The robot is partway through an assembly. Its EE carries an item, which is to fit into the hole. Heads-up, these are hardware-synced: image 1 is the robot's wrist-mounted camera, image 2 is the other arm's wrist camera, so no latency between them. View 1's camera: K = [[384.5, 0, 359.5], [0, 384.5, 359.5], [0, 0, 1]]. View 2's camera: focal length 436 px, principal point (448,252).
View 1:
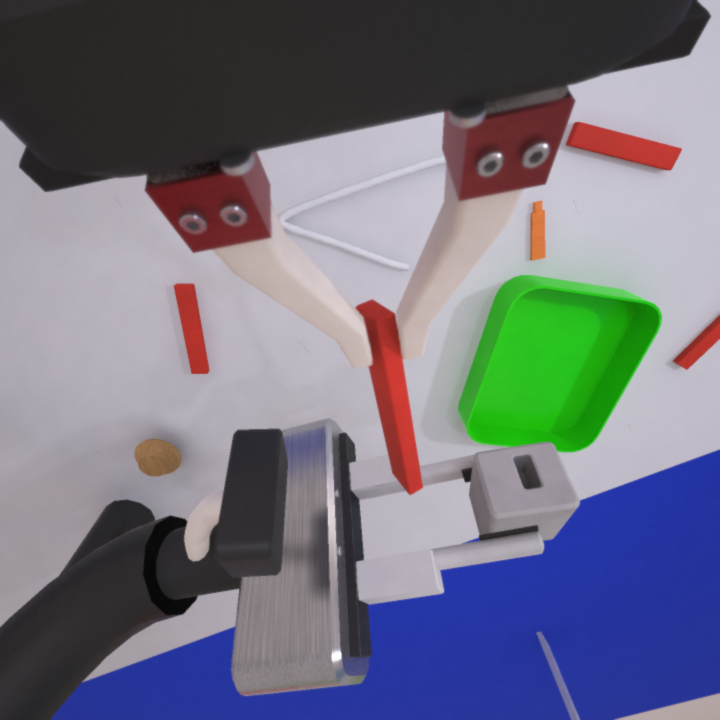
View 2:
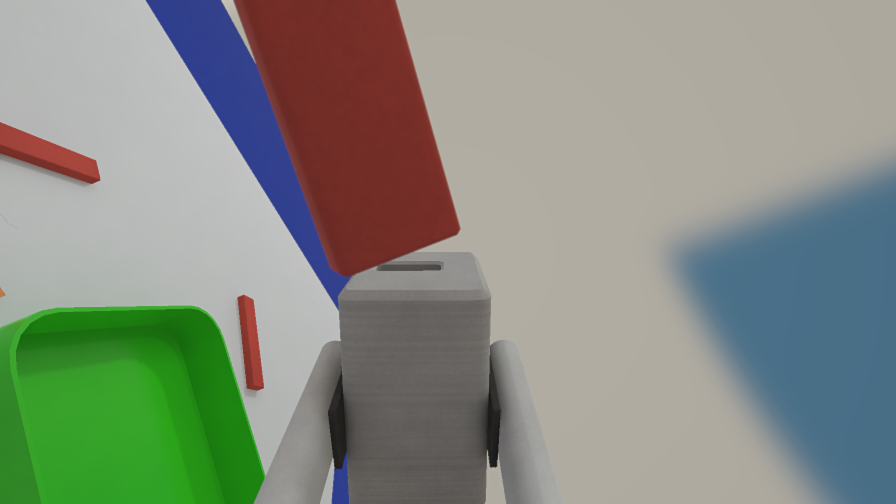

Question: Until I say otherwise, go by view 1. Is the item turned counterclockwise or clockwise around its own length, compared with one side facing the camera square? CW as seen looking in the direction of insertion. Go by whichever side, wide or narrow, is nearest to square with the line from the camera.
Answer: counterclockwise
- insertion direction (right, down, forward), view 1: [0.17, 0.63, 0.76]
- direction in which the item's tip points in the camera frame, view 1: [0.19, 0.81, 0.55]
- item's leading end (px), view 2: (397,252)
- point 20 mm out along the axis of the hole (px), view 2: (407,196)
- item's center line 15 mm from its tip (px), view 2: (362,144)
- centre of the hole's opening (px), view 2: (408,265)
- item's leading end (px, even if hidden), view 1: (407,480)
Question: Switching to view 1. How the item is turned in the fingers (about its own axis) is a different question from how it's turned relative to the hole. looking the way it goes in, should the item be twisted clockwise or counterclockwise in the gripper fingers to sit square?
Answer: clockwise
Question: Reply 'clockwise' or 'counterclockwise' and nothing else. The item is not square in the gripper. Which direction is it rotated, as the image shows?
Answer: counterclockwise
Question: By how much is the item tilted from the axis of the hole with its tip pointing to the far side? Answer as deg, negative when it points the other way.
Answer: -15
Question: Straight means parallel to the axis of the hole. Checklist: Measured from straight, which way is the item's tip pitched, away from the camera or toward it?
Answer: The tip is pitched 15° toward the camera.
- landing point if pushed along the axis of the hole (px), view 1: (409,493)
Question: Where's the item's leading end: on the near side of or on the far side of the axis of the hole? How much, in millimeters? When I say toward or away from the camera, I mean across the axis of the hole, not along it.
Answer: near side, 26.0 mm
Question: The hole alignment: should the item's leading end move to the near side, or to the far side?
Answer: far side
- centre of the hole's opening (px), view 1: (527,470)
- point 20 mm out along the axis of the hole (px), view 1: (533,454)
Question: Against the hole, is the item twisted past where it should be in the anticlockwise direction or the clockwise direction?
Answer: anticlockwise
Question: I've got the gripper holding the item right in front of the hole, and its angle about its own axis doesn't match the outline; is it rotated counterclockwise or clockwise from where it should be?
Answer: It's rotated 25° counterclockwise from where it should be.
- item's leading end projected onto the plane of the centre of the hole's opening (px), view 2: (399,374)
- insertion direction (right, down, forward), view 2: [0.00, 0.98, 0.22]
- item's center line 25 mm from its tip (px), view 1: (400,446)
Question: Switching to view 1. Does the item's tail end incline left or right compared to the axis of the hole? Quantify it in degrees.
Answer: left, 6°
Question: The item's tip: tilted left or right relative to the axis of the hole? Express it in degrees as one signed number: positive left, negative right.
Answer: -6
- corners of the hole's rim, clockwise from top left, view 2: (378,261), (440,261), (441,269), (373,269)
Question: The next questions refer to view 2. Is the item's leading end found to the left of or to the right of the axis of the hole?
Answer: left
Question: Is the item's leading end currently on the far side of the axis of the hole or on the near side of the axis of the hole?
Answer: near side
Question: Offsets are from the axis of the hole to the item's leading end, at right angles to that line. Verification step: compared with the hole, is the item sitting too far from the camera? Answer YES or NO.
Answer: NO
